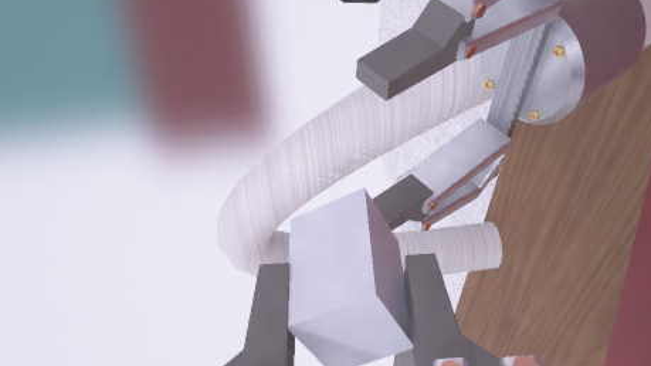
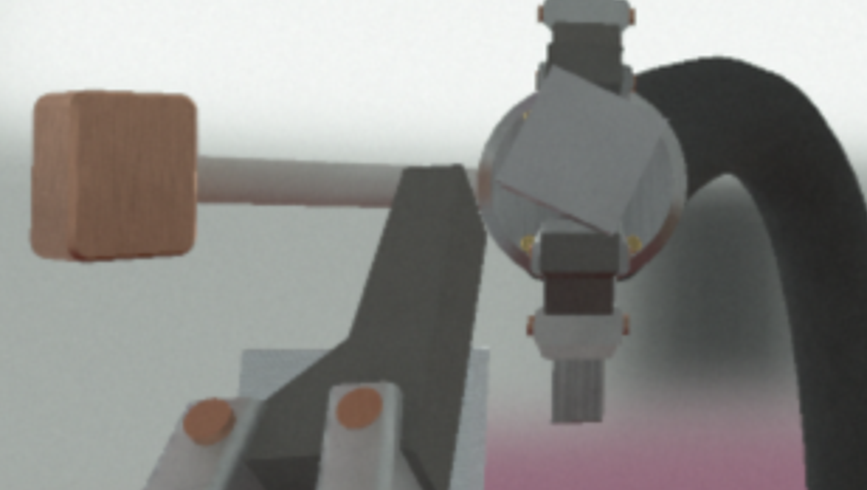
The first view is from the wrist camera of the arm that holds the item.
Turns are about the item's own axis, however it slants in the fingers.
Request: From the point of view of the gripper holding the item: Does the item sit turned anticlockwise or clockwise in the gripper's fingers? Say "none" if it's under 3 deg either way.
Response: anticlockwise
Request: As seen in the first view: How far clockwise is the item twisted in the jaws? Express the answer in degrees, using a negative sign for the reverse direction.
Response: -24
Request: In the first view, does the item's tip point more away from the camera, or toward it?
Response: away
